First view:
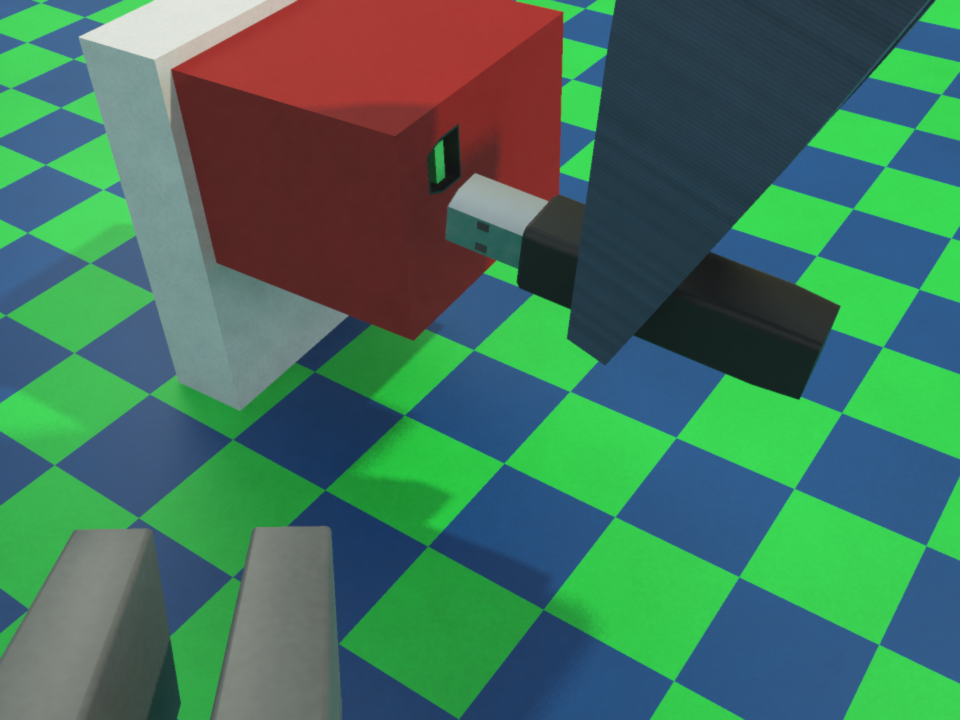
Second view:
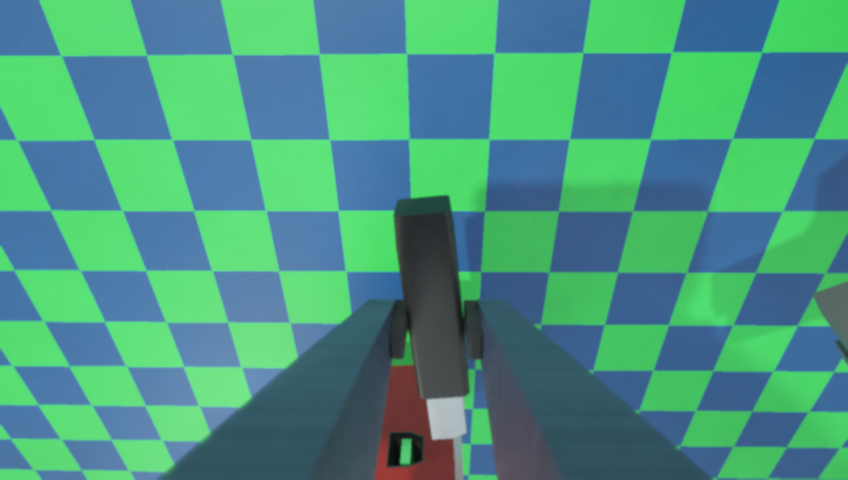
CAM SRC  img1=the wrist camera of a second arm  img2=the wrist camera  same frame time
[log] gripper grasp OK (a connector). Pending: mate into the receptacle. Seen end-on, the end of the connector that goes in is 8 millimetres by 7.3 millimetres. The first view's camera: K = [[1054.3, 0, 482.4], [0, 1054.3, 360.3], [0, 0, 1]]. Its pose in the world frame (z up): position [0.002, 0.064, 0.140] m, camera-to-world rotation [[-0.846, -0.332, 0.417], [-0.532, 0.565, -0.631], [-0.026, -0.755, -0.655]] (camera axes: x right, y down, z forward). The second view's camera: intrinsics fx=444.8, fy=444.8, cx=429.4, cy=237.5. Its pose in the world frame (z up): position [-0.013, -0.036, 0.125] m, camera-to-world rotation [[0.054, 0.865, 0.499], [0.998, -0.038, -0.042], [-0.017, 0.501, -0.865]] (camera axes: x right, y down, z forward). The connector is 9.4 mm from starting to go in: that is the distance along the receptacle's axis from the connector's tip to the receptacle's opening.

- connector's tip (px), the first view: x=458, y=209
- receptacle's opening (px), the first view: x=444, y=163
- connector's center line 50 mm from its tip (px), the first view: x=808, y=348
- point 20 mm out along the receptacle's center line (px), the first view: x=562, y=199
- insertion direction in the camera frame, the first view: [-0.85, -0.33, 0.42]
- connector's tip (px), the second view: x=449, y=424
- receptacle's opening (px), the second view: x=405, y=449
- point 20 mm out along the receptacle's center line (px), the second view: x=398, y=389
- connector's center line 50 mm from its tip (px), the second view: x=423, y=212
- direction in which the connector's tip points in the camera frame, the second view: [0.11, 0.92, 0.39]
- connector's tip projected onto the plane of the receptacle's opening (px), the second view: x=450, y=451
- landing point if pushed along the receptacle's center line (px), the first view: x=402, y=191

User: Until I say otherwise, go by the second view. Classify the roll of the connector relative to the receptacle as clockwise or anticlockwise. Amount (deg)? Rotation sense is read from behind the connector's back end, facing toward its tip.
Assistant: 0.0°

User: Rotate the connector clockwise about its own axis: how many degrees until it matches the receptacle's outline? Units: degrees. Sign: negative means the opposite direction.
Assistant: 0.0

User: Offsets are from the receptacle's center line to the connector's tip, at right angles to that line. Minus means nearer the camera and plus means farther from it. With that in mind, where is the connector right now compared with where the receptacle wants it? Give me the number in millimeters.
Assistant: -2 mm

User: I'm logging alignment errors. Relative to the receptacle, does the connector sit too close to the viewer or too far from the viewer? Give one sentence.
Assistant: It sits too close to the viewer.

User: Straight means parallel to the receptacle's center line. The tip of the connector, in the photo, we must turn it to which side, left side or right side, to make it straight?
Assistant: left

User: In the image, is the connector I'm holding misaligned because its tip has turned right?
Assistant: Yes

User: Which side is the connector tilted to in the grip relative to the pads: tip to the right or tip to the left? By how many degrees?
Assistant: right, 6.1°

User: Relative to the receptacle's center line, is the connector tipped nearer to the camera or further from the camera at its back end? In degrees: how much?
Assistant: further, 7.2°

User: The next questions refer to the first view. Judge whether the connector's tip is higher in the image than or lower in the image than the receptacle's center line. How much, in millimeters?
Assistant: lower, 6 mm
